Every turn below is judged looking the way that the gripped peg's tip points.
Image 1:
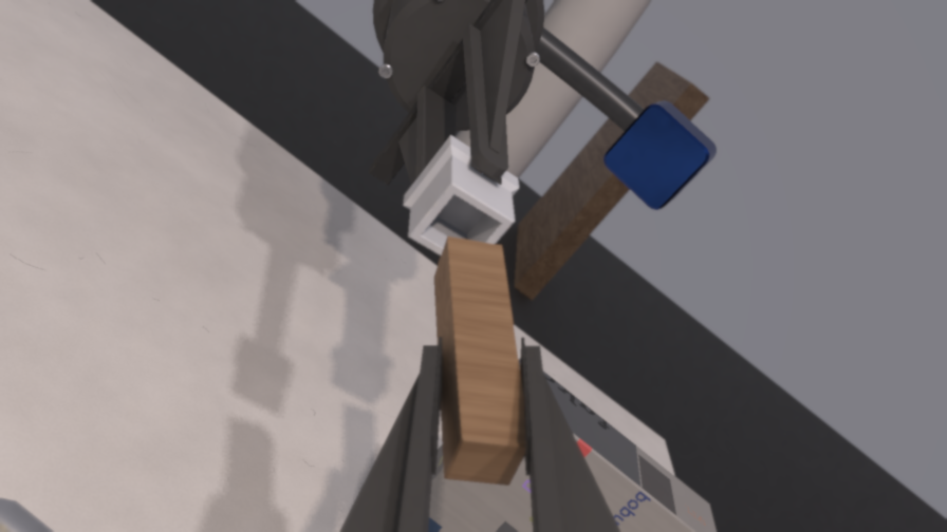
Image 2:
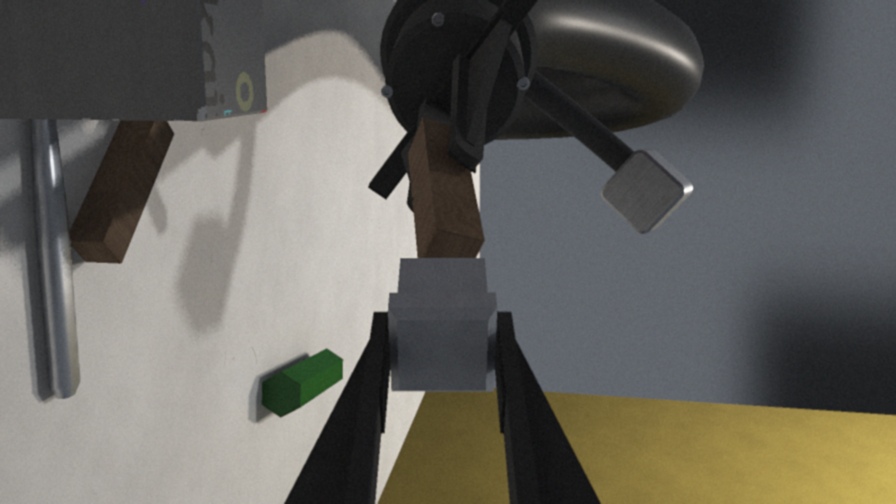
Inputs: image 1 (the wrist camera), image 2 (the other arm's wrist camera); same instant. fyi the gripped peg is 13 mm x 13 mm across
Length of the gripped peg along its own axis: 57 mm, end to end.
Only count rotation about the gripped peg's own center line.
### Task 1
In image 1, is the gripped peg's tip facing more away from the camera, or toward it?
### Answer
away
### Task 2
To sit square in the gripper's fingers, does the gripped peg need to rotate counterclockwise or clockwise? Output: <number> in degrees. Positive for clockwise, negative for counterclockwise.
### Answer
-16
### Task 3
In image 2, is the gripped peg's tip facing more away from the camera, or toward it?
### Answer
toward
